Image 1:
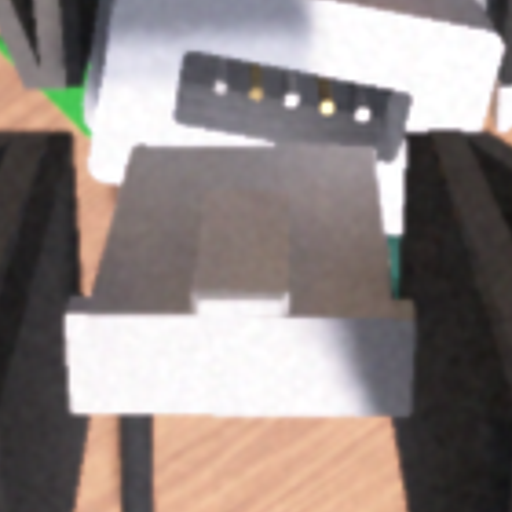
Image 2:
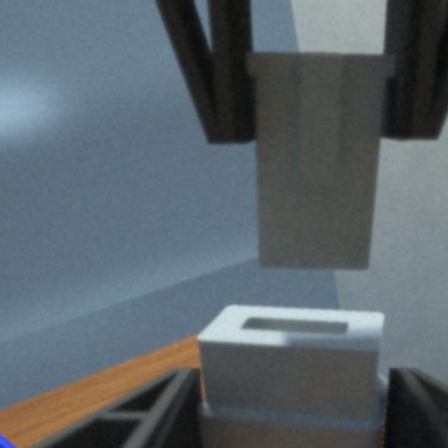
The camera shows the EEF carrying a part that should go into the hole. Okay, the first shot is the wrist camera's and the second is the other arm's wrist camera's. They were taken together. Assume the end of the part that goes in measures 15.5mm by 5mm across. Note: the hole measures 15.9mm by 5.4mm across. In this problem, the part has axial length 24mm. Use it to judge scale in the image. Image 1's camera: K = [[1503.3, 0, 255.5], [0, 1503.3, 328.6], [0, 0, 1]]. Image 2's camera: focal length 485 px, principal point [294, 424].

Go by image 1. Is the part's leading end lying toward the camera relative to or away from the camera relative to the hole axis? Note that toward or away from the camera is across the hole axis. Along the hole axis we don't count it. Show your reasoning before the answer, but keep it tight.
Image 1: tip at [252, 179], hole at [292, 108]
Image 2: tip at [313, 265], hole at [294, 325]
Let g be the gap along the axis, d the offset away from image 1's camera, and s the offset to the right in image 1
s ≈ -2.9 mm
In image 1 it looks 4.2 mm out along the axis: 0.33 g + 0.94 d + 0.04 s = 4.2
In image 2 it looks 8.4 mm out along the axis: 0.94 g + 0.35 d - 0.02 s = 8.4
Solving: g = 8.2 mm, d = 1.7 mm
So: away
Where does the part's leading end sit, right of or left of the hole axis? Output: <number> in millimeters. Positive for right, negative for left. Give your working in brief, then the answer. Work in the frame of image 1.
Tip at [252, 179], hole at [292, 108]
Gap along the axis ≈ 8.3 mm
Pushed straight in, it lands at [251, 134]
Its miss has a component of 42.5 px left
Scale that way ≈ 14.68 px/mm
Offset = 42.5 / 14.68 = 2.9 mm
So: -2.9
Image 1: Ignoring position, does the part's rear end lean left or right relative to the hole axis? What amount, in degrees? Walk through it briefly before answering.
Tip at [252, 179]
20 mm back along its center line: [242, 326]
If it were straight, that would be at [256, 323]
The difference has a component of 13.8 px left
At about 19.32 px/mm, that's 13.8 / 19.32 = 0.7 mm
Its rear end leans asin(0.7 / 20) = 2° that way, so its tip points right
So: left, 2°
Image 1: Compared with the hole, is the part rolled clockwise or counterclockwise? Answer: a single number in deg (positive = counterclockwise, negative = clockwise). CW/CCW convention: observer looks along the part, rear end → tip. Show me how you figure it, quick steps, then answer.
Across its tip, its midline runs from [131, 178] to [374, 181]
Matched to the hole, that would run from [132, 156] to [371, 202]
So it's rolled about 11° counterclockwise
So: 11
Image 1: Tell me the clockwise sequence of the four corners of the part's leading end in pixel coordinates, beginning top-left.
[129, 141], [376, 143], [373, 217], [132, 214]
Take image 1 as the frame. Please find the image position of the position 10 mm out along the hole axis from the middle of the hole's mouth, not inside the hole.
[297, 161]
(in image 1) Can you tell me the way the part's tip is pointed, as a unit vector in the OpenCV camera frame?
[0.02, -0.47, 0.88]
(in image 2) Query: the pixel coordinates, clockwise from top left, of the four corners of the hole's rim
[248, 316], [349, 322], [345, 335], [238, 329]
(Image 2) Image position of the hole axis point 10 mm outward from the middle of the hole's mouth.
[293, 256]
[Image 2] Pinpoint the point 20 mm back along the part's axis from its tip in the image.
[319, 98]
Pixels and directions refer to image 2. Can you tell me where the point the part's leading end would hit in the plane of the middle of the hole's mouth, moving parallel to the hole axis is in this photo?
[313, 320]
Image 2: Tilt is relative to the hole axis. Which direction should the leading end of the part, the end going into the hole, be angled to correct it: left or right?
right
